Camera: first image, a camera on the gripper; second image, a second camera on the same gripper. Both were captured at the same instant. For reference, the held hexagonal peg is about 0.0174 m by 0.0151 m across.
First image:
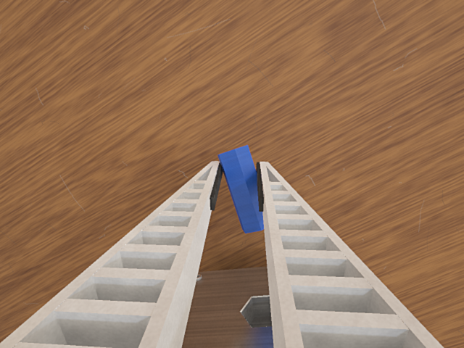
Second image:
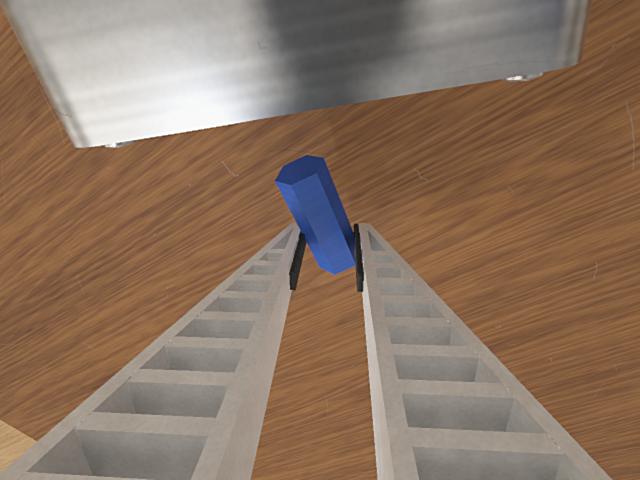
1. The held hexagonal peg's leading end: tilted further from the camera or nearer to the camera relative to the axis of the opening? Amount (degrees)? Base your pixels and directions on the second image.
8° nearer
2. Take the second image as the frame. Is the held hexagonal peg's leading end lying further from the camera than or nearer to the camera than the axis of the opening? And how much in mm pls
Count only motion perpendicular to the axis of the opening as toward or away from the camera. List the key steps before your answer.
The second image: leading end at (299, 169), opening at (270, 76)
The first image: leading end at (257, 226), opening at (262, 310)
Let g be the gap along the axis, d the offset away from the second image's camera, and s the offset to the right in the second image
s ≈ 2.5 mm
In the second image it looks 28.0 mm out along the axis: 1.0 g - 0.09 d = 28.0
In the first image it looks 38.5 mm out along the axis: 0.72 g + 0.67 d + 0.16 s = 38.5
Solving: g = 30.2 mm, d = 24.4 mm
Answer: 24.4 mm further
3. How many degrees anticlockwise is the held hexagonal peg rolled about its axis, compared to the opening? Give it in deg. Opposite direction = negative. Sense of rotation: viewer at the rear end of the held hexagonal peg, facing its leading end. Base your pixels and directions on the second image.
-15
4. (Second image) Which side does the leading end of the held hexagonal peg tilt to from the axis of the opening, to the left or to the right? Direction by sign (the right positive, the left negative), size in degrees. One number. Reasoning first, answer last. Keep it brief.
Leading end at (299, 169)
30 mm back along its center line: (329, 236)
If it were straight, that would be at (314, 247)
The difference has a component of 17.1 px to the right
At about 2.72 px/mm, that's 17.1 / 2.72 = 6.3 mm
Its rear end leans asin(6.3 / 30) = 12° that way, so its leading end points to the left
Answer: -12
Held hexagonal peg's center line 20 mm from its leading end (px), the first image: (245, 190)
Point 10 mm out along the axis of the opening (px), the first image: (260, 292)
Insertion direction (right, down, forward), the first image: [0.15, 0.95, 0.26]
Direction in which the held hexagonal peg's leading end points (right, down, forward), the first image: [0.31, 0.95, 0.07]
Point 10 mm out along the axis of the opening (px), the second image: (280, 122)
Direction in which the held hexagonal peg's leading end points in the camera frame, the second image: [-0.35, -0.72, -0.60]
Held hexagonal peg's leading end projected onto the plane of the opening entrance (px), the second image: (278, 66)
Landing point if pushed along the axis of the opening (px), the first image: (263, 275)
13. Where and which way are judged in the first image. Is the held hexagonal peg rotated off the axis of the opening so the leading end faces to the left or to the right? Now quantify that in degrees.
10° right
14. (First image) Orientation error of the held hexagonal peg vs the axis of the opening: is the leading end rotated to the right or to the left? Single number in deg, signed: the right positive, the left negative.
10
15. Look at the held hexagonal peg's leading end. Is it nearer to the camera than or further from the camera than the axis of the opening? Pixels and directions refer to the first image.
Further
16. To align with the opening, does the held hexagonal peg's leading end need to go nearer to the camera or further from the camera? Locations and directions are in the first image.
Nearer
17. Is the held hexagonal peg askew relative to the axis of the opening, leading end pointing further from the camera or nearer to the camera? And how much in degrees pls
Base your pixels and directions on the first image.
10° nearer
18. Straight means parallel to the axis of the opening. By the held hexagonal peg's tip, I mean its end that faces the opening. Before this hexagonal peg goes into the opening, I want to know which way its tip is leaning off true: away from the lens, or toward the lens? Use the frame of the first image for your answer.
Toward the lens
